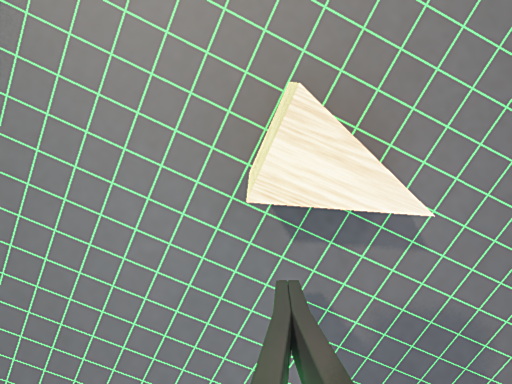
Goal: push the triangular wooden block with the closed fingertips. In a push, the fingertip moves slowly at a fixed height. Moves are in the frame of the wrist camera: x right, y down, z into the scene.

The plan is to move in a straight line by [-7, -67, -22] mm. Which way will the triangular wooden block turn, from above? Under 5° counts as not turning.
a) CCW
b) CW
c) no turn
b
